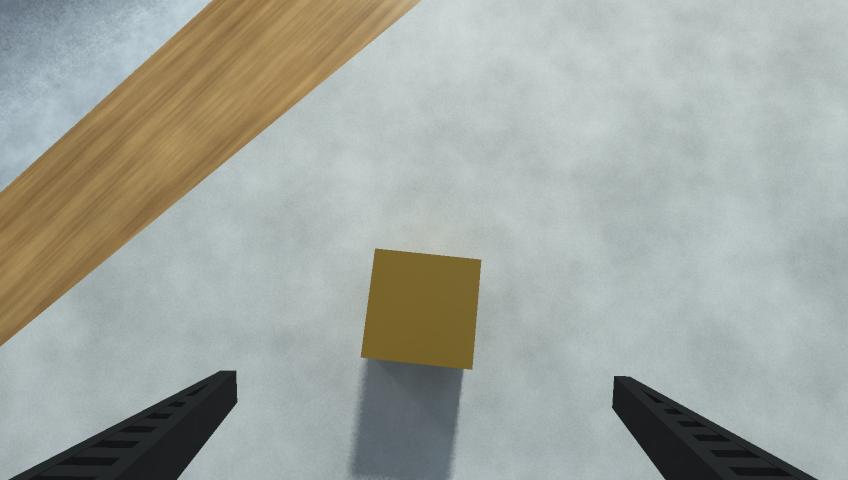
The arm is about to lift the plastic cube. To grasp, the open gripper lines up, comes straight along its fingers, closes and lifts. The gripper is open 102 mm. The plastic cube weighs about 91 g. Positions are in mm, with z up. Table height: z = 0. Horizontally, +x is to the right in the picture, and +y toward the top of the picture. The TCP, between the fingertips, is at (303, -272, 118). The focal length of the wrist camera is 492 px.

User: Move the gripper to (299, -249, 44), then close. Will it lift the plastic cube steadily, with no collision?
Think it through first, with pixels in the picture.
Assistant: Open fingertips: (297, 317) and (535, 321)
Their height above the table: 44 mm
Way in: clear.
The fingers overlap it by 4 mm from their tips.
Width at the pads: 47 mm
Once gripped, the pads press on it about 5° from head-on.
Weight: about 91 g
Center of mass: (422, 311)
The pads can hold that.
Answer: Yes.

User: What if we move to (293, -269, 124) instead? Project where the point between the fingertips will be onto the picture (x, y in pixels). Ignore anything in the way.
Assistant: (386, 376)

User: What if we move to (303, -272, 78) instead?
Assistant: (424, 381)
